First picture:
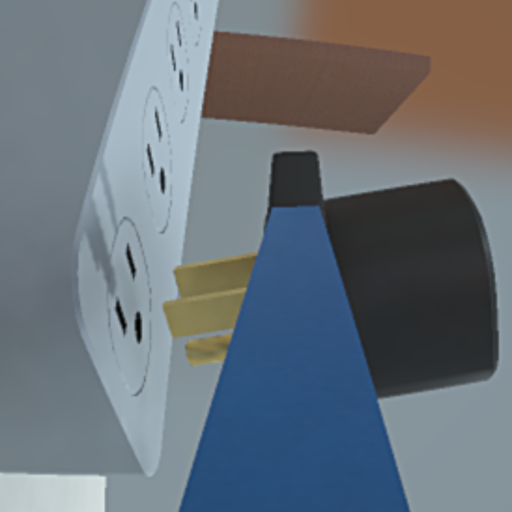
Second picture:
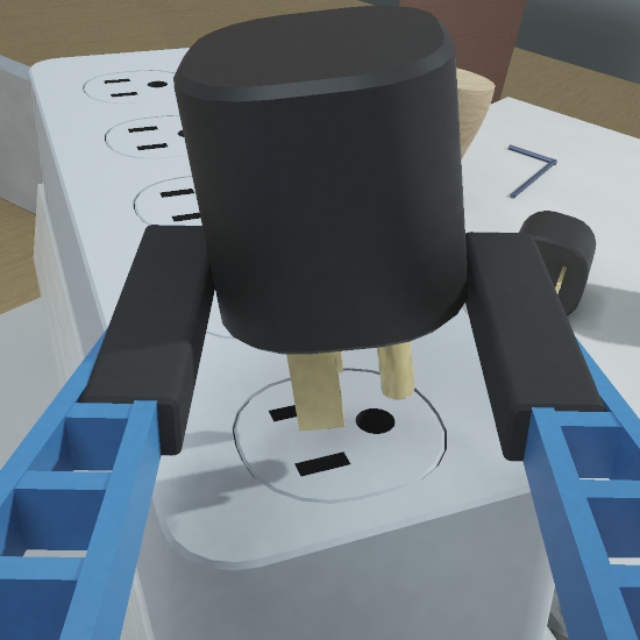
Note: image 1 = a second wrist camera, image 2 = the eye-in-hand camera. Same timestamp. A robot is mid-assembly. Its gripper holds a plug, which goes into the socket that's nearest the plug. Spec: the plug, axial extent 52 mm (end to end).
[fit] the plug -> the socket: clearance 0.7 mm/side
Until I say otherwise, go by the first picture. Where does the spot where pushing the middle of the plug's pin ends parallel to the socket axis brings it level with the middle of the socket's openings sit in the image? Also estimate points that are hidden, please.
(130, 327)
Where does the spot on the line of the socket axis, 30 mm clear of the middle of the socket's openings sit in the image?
(299, 301)
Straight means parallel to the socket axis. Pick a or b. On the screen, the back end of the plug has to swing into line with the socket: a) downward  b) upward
a
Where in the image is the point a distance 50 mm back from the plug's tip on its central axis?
(463, 279)
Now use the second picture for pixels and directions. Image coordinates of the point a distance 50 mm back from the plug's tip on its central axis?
(315, 60)
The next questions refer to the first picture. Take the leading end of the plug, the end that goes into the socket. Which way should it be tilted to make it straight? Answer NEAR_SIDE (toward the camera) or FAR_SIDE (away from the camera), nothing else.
NEAR_SIDE
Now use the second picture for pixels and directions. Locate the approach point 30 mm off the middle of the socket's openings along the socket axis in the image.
(346, 257)
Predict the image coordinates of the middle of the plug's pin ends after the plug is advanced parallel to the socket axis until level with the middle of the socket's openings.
(355, 443)
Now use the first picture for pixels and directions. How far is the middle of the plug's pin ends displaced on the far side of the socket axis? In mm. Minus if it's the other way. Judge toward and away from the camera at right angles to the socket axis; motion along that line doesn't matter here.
-2
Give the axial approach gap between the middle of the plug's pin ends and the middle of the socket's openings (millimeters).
9 mm
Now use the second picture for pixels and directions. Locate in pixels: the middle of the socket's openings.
(339, 429)
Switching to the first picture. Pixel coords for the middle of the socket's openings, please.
(132, 307)
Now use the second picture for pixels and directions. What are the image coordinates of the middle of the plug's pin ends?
(357, 395)
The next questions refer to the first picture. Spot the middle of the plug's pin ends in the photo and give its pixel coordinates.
(179, 326)
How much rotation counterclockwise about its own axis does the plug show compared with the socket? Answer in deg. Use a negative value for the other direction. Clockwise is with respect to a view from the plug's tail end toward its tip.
-21
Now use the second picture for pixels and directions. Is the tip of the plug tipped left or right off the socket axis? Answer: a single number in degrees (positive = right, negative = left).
8
